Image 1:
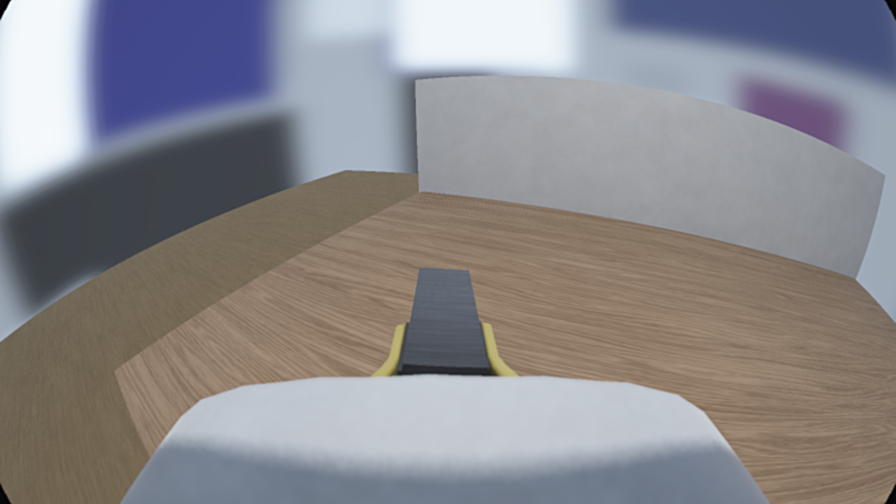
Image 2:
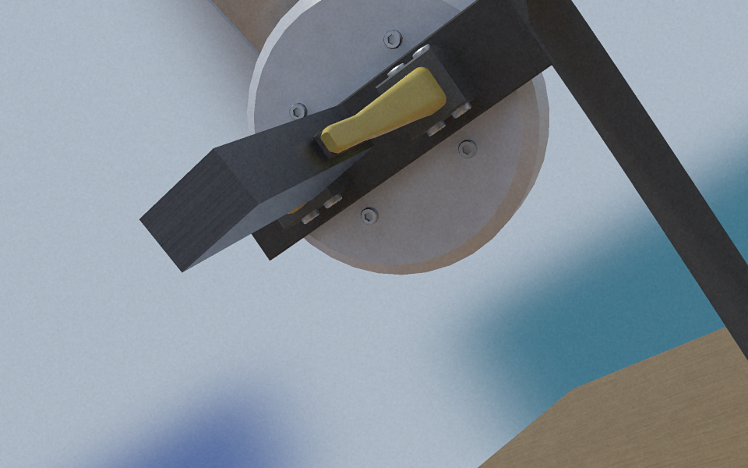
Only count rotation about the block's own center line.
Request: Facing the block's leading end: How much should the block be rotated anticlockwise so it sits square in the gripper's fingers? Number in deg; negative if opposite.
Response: -5

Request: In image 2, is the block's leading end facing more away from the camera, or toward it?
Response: Toward
